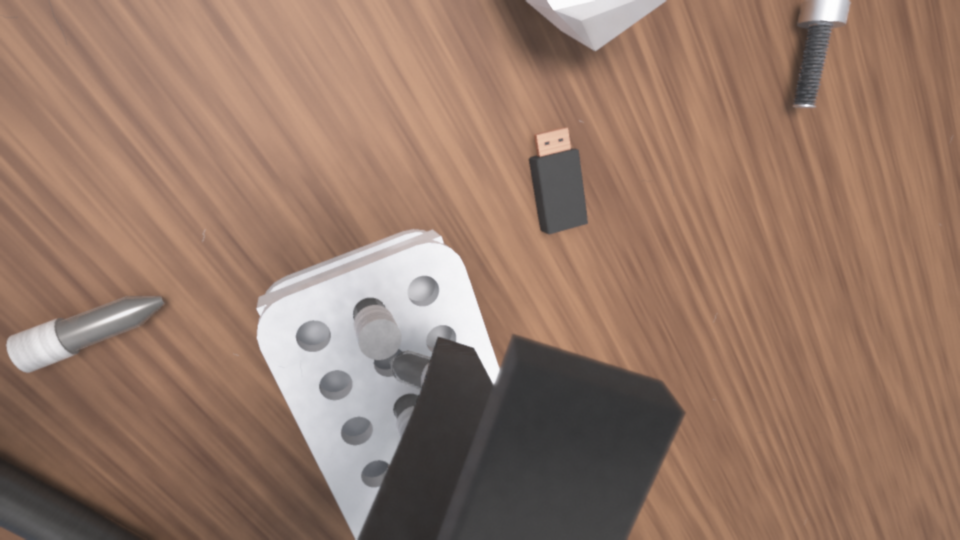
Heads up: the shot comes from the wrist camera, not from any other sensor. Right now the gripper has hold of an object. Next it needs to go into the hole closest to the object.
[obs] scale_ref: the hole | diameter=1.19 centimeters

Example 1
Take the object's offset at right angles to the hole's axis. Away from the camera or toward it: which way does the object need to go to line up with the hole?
away
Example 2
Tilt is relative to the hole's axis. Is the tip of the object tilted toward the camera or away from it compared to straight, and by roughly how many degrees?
Away from the camera, 5°
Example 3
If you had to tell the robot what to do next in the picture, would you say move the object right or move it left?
I'd say move it left.
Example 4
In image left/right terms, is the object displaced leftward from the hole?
No
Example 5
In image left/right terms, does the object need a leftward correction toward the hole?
Yes
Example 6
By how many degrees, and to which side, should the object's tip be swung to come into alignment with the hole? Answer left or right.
21 degrees, right
